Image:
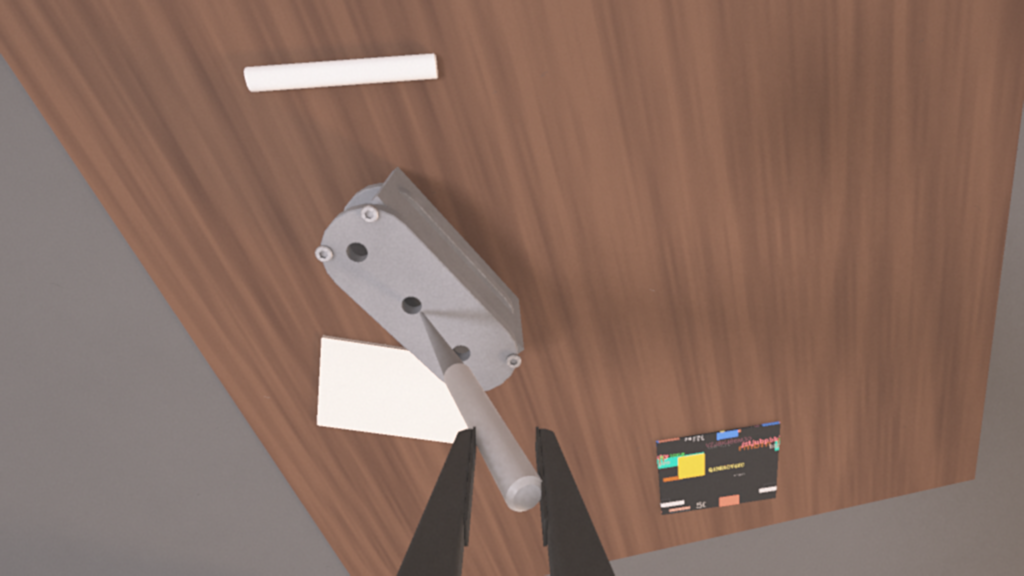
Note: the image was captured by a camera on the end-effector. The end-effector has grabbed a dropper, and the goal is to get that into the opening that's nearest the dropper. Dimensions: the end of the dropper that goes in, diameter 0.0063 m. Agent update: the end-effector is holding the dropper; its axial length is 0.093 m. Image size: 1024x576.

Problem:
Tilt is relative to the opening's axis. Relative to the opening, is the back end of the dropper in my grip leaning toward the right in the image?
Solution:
Yes

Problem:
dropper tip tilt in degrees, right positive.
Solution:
-15

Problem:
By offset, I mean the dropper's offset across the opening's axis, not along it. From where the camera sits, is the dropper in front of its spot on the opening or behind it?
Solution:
behind

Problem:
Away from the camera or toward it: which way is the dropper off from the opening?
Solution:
away

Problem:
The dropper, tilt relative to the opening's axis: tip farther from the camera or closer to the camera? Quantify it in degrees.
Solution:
Farther, 12 deg

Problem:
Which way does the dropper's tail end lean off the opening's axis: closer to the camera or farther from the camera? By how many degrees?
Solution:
Closer, 12 deg

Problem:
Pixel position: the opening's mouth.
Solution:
(411, 305)

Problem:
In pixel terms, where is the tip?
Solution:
(421, 313)

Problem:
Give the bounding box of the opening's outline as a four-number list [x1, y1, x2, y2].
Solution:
[401, 296, 421, 314]

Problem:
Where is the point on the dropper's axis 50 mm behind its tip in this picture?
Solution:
(461, 382)

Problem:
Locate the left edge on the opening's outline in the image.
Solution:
(401, 302)

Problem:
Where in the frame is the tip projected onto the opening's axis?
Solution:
(411, 307)

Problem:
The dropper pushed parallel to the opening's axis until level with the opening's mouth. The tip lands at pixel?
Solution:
(421, 311)
